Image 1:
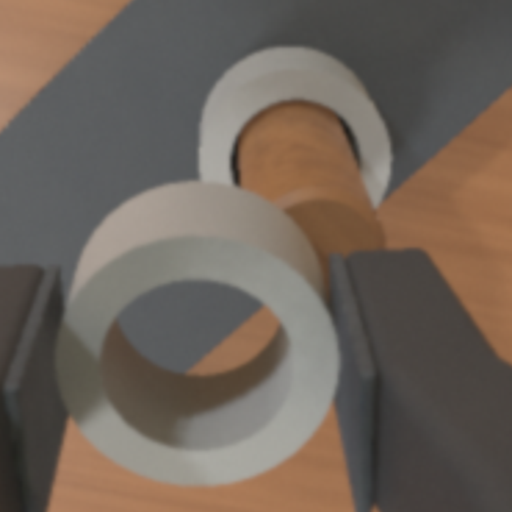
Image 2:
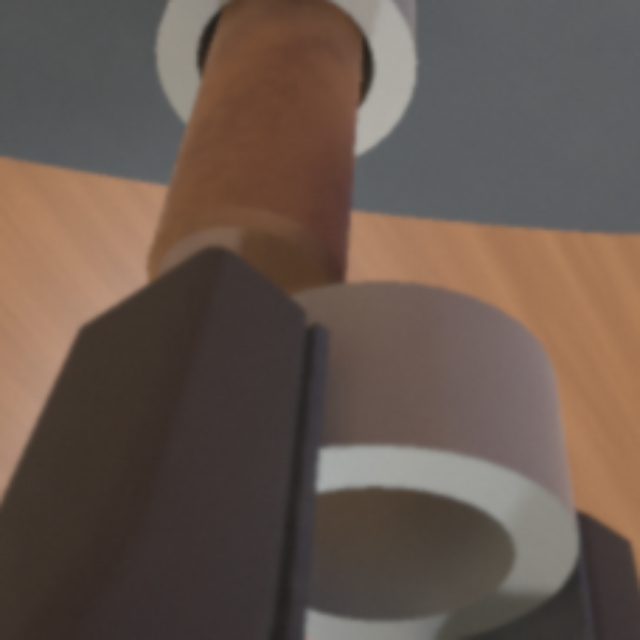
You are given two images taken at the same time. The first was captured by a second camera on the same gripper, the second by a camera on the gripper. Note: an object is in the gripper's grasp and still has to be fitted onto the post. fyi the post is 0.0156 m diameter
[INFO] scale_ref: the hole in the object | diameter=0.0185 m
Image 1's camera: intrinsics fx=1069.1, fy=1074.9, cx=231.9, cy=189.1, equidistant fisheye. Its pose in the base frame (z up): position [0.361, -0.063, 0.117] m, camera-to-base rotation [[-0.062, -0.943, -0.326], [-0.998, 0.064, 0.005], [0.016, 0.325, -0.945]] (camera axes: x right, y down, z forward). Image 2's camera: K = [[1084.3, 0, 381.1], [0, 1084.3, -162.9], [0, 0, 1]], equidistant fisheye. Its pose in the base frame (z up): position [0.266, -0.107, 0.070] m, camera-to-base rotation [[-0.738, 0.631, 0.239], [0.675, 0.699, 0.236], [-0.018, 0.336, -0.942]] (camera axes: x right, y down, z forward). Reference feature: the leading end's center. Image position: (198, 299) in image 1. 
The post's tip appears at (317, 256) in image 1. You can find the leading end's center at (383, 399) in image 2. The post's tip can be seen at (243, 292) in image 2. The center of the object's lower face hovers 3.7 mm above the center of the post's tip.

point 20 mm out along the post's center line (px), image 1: (336, 339)
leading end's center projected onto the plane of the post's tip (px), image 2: (384, 365)
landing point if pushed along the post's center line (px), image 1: (199, 285)
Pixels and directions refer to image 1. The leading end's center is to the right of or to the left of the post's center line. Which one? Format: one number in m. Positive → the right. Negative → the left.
-0.0133
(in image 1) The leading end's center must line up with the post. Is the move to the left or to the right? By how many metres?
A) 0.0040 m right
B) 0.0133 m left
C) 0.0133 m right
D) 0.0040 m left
C
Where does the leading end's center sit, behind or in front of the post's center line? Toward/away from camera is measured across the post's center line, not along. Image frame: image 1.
behind
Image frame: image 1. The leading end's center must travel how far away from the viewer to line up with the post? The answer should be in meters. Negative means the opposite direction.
-0.0020
